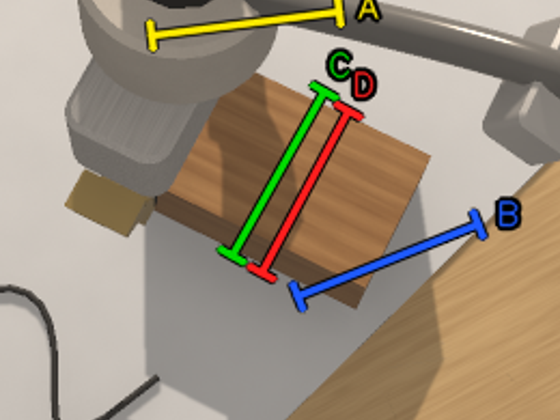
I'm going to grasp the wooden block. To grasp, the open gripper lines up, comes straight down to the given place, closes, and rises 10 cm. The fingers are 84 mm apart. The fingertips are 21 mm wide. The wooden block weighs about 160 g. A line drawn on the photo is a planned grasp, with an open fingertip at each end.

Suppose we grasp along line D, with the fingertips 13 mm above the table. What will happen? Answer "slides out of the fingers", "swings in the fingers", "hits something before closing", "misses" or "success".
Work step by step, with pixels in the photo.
Open fingertips: (261, 273) and (348, 110)
Way in: clear.
The fingers overlap it by 26 mm from their tips.
Width at the pads: 64 mm
Once gripped, the pads press on it head-on.
Weight: about 160 g
Center of mass: (284, 181), 10 mm horizontally from the middle of where it's gripped
The pads can hold that.
Answer: success
